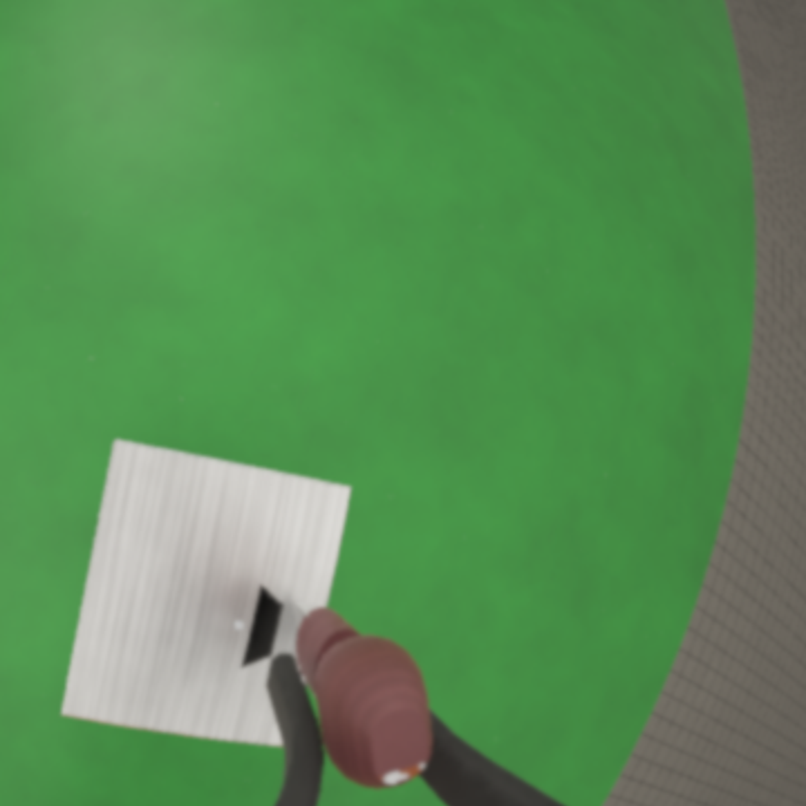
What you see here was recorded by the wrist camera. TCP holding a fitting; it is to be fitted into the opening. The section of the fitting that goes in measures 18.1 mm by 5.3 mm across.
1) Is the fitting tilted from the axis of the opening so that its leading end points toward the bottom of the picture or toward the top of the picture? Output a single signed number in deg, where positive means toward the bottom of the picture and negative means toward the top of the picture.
1
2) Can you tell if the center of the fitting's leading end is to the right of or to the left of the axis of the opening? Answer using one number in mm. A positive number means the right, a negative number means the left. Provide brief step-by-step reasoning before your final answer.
Leading end at (308, 631), opening at (264, 628)
Gap along the axis ≈ 0.9 mm
Pushed straight in, it lands at (307, 630)
Its miss has a component of 43.6 px to the right
Scale that way ≈ 4.09 px/mm
Offset = 43.6 / 4.09 = 10.7 mm
Answer: 10.7
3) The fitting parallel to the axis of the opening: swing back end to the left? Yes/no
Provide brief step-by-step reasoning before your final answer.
Leading end at (308, 631)
50 mm back along its center line: (367, 705)
If it were straight, that would be at (406, 708)
The difference has a component of 38.7 px to the left
At about 5.69 px/mm, that's 38.7 / 5.69 = 6.8 mm
Its back end leans asin(6.8 / 50) = 8° that way, so its leading end points to the right
Answer: no
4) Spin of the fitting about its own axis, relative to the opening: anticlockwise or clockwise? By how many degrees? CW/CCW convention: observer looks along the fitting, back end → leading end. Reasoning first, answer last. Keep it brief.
Across its leading end, its midline runs from (298, 633) to (319, 628)
Matched to the opening, that would run from (298, 629) to (319, 632)
So it's rolled about 24° anticlockwise
Answer: anticlockwise, 24°
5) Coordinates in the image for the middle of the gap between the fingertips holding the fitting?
(329, 661)
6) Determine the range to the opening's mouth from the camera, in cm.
14.1 cm
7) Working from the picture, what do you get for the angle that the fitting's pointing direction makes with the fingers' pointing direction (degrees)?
26°
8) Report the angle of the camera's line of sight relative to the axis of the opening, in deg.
21°
